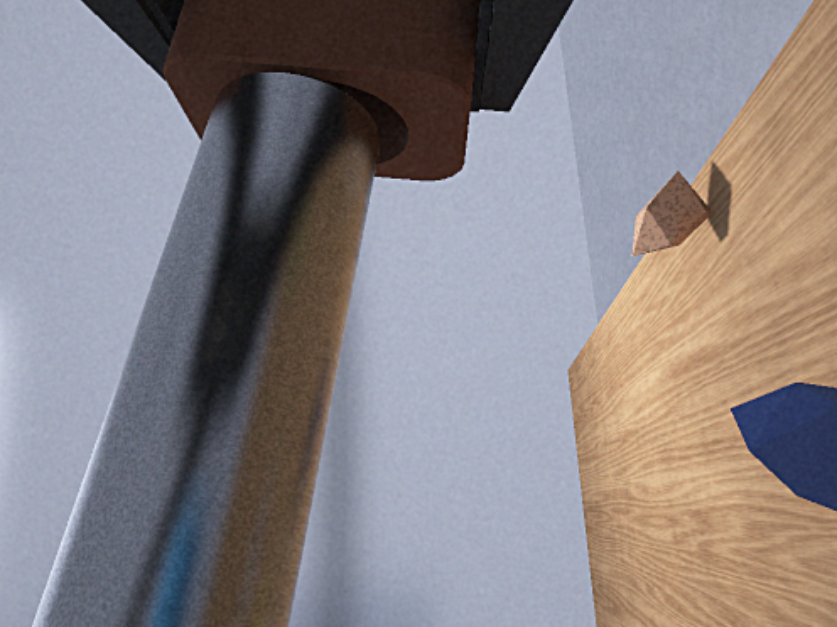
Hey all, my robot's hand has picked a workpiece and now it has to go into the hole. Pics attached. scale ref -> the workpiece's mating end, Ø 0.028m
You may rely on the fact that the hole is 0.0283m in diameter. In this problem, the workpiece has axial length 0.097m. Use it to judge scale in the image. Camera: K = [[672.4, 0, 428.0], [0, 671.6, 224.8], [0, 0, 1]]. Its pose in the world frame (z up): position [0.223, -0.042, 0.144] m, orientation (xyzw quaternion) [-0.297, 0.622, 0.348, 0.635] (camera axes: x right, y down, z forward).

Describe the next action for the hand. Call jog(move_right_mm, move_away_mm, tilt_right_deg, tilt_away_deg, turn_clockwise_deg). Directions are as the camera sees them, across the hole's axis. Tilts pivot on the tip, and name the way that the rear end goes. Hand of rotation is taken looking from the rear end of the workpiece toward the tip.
jog(5.2, 3.7, 2, 4, 0)
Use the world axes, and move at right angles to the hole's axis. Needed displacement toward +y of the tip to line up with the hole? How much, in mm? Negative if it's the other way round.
5
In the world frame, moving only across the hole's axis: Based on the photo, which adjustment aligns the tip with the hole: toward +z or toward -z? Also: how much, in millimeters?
-z, 4 mm
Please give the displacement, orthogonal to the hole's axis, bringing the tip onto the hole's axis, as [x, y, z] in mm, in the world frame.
[0.5, 5.1, -3.7]
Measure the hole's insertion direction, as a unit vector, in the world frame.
[0.97, -0.19, -0.13]
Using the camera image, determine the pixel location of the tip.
(300, 119)
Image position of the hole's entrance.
(330, 127)
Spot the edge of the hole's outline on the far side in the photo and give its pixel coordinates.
(321, 163)
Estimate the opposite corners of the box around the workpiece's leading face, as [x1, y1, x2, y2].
[230, 71, 370, 160]
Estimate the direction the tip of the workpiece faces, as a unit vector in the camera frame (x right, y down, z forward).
[0.12, -0.87, 0.48]
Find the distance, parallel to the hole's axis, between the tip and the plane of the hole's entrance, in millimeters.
2 mm
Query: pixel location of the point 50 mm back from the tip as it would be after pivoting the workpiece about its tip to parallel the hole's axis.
(238, 420)
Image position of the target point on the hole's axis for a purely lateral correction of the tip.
(328, 136)
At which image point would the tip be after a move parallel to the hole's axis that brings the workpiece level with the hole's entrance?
(302, 110)
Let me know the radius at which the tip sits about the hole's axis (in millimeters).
6 mm
